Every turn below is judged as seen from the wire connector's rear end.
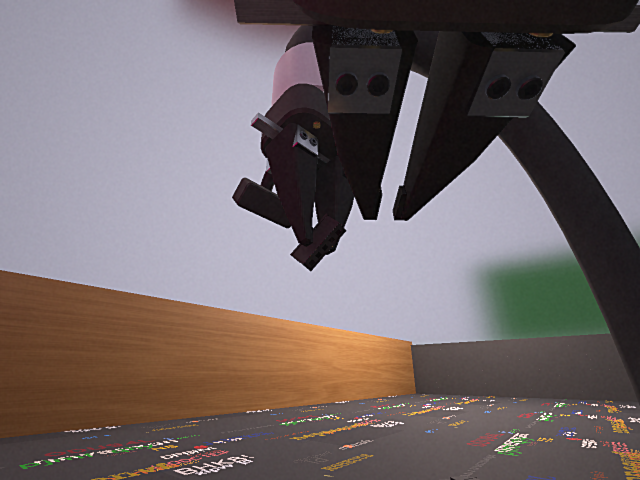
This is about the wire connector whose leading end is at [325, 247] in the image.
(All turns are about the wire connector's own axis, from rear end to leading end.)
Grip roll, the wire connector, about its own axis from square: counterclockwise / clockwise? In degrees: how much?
16.2° counterclockwise
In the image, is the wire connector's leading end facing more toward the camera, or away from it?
Toward
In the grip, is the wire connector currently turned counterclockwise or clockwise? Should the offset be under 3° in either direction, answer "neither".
Counterclockwise
